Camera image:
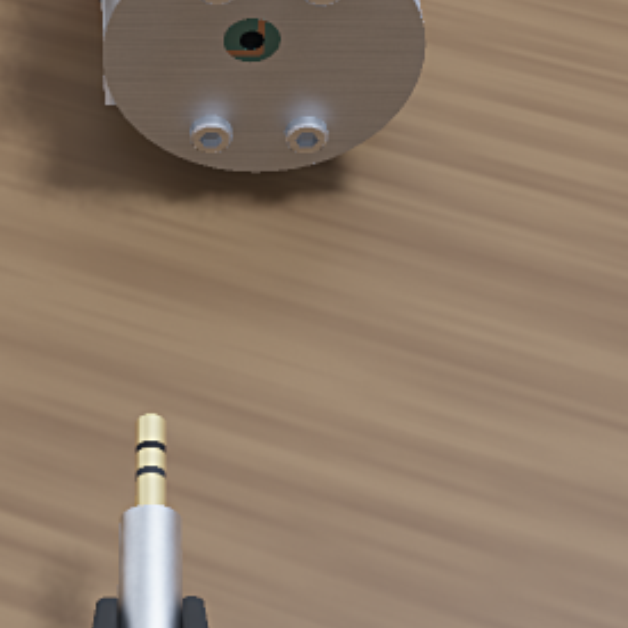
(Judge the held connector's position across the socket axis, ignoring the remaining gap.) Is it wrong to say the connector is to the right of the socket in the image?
Yes
